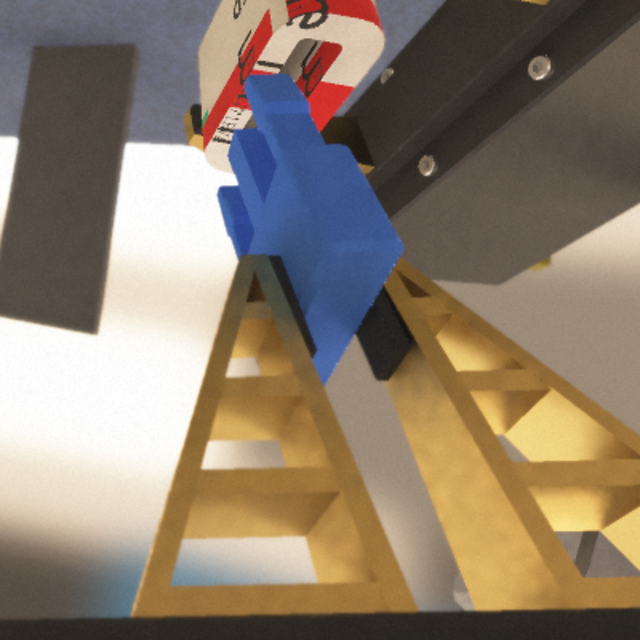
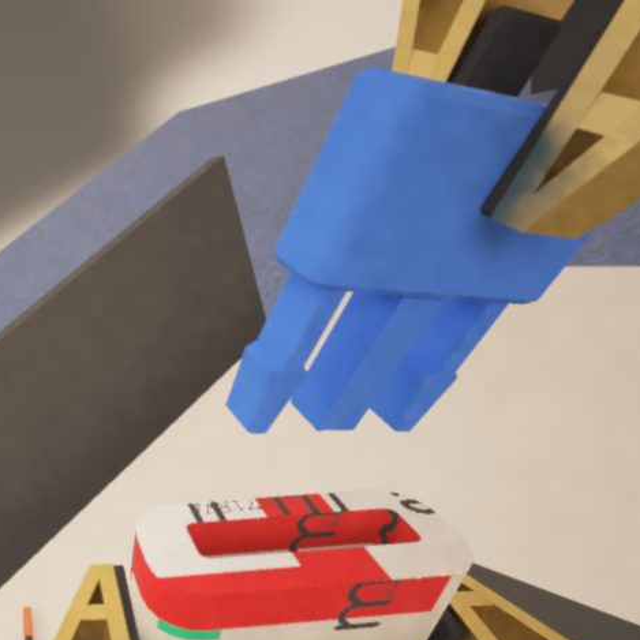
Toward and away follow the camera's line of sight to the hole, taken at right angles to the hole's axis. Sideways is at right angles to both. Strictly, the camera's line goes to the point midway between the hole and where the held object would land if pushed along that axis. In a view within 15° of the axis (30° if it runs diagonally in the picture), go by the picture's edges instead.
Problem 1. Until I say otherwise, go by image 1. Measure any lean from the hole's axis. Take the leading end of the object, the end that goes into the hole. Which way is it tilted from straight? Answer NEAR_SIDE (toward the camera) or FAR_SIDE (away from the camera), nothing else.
FAR_SIDE

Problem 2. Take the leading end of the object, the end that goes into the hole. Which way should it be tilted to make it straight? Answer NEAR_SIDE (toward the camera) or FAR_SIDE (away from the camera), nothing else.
NEAR_SIDE

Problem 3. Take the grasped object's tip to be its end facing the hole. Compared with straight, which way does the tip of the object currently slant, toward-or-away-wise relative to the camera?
Away from the camera

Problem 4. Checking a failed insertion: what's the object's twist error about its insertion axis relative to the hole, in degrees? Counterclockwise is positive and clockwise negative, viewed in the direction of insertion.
9.2°

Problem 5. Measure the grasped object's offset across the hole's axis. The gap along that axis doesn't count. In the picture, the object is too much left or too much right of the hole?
Too much left

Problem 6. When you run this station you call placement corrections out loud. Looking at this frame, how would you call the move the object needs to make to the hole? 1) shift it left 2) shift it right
2

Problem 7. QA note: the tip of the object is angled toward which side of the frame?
Left

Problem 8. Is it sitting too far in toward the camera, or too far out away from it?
Too far in toward the camera

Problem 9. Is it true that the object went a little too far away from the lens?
No
